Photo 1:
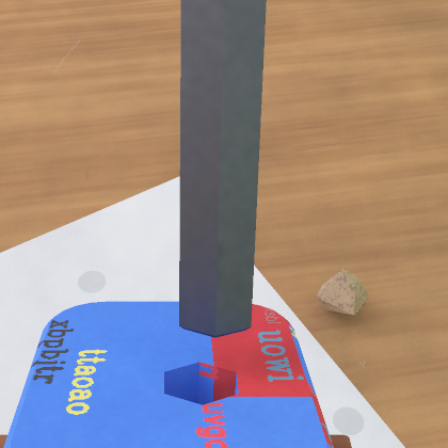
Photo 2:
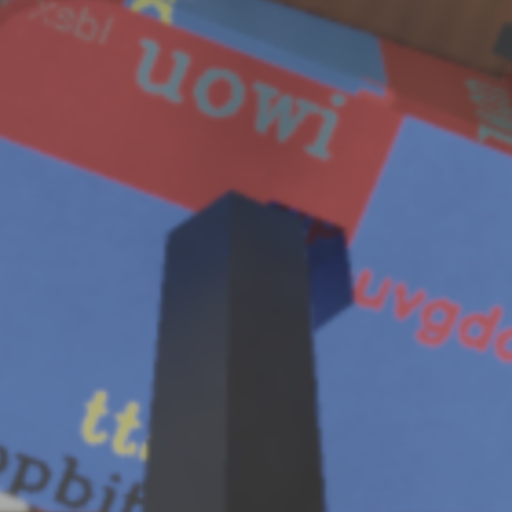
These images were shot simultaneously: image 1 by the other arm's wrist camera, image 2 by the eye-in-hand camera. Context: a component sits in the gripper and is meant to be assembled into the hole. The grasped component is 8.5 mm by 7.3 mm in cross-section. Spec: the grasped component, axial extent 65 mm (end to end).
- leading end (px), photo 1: x=214, y=322
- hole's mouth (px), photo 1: x=200, y=382
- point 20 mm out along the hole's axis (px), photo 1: x=204, y=196
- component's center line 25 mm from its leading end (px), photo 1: x=221, y=77
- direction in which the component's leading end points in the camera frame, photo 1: [0.00, 0.92, 0.40]
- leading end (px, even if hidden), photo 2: x=238, y=261
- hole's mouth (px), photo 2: x=282, y=274
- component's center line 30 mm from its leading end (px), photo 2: x=237, y=484
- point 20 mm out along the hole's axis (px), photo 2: x=288, y=406
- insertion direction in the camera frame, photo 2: [0.01, -0.22, 0.97]
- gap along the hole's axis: 5.4 mm
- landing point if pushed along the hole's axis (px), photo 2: x=239, y=230
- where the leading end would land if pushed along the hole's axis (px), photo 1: x=213, y=367

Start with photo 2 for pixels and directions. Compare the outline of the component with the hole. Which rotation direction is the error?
Clockwise

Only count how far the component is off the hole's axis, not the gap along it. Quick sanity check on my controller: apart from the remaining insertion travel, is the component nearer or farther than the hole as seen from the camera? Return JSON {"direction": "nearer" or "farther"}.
{"direction": "nearer"}

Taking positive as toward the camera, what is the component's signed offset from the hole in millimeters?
+2.6 mm

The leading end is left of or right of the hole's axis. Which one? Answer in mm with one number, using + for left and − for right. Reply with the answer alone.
2.4

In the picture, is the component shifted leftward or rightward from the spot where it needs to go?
It's shifted leftward.

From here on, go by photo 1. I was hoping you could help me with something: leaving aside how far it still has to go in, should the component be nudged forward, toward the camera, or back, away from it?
forward

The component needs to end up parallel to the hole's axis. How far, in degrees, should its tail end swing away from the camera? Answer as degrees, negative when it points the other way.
0
